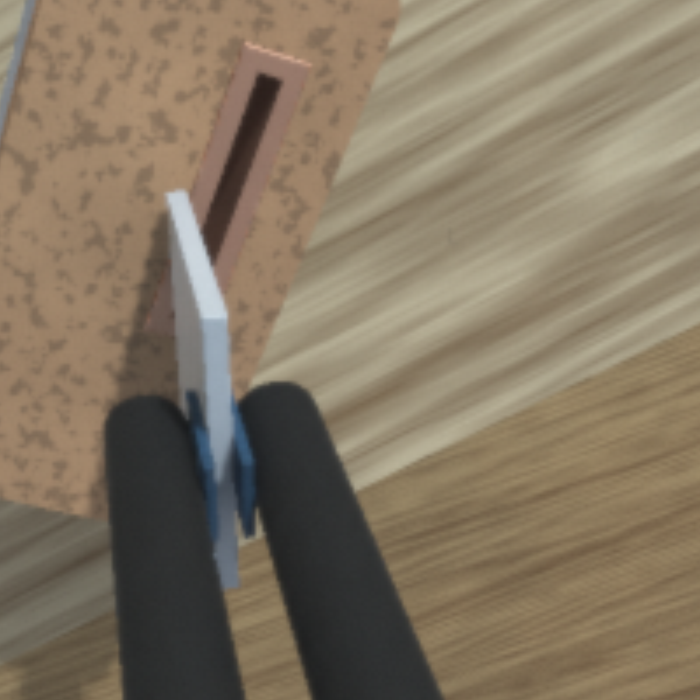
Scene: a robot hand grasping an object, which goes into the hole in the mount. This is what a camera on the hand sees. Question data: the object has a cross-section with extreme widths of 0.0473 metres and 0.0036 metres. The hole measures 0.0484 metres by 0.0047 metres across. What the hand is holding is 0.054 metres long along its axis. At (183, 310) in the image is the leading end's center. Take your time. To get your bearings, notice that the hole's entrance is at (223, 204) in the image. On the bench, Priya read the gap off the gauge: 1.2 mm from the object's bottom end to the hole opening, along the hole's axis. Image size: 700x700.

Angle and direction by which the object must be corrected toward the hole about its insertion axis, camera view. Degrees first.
22° clockwise
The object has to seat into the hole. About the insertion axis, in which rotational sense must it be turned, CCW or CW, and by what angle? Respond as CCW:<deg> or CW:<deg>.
CW:22
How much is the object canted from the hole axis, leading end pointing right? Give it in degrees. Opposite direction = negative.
0
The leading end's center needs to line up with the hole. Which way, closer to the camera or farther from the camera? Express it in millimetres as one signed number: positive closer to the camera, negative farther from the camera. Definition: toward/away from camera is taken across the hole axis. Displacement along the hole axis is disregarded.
17
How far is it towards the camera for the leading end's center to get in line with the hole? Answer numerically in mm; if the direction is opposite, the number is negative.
17
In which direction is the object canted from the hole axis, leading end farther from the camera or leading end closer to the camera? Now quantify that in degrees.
0°
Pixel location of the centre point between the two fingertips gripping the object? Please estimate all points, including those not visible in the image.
(210, 422)
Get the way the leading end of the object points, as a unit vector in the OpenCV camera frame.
[-0.08, -0.47, 0.88]
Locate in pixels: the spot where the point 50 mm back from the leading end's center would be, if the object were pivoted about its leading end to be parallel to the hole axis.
(218, 450)
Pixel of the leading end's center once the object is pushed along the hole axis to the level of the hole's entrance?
(182, 308)
